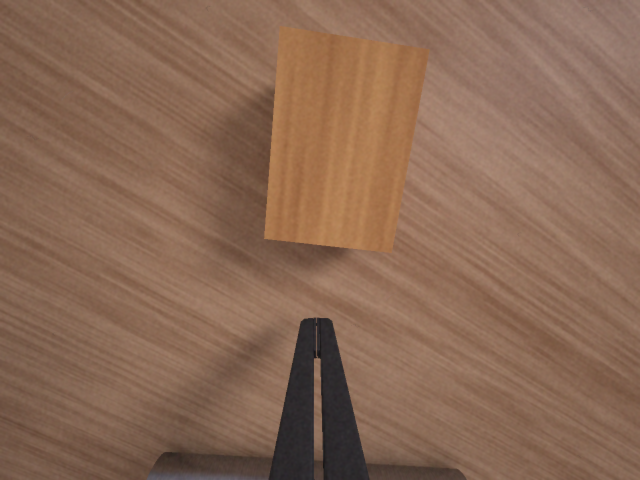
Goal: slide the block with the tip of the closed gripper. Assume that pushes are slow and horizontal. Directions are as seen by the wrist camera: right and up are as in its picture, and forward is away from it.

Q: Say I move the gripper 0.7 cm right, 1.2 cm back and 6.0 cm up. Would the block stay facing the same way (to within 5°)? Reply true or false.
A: true

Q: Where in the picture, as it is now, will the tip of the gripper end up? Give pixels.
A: (335, 176)

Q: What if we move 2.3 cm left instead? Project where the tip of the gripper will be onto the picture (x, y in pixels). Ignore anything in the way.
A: (263, 321)

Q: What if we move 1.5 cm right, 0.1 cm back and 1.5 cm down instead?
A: (351, 357)

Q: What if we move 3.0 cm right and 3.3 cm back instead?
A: (417, 363)
